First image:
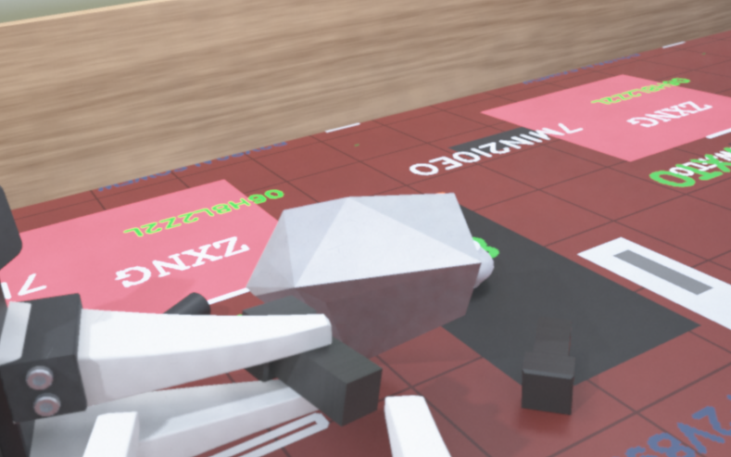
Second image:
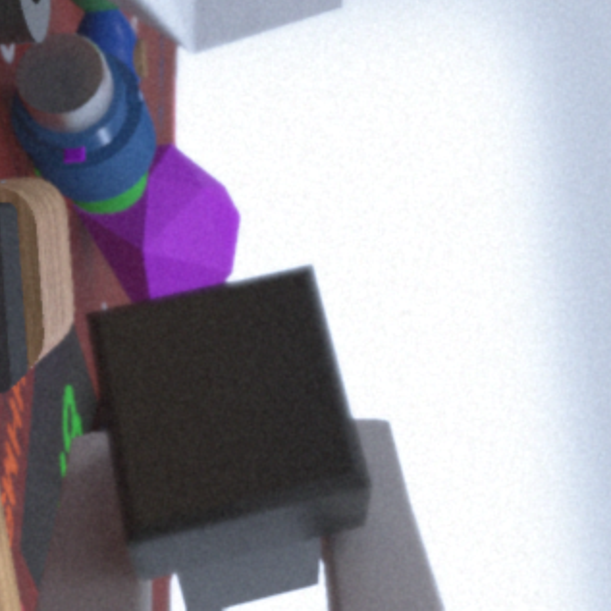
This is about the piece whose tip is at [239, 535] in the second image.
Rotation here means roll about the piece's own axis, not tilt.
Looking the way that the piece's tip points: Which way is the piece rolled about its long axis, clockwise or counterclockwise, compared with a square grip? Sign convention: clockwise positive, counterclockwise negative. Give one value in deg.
-10
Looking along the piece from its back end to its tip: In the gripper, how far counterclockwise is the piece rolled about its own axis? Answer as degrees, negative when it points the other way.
10
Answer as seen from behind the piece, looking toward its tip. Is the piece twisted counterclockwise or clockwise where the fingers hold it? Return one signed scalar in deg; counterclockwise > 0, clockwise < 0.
10
